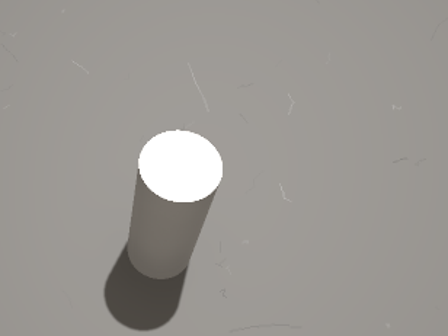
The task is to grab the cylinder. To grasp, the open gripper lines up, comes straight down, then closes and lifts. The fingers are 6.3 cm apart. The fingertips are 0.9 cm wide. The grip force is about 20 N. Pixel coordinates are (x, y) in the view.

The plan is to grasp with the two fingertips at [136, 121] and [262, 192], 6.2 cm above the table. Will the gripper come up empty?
Yes
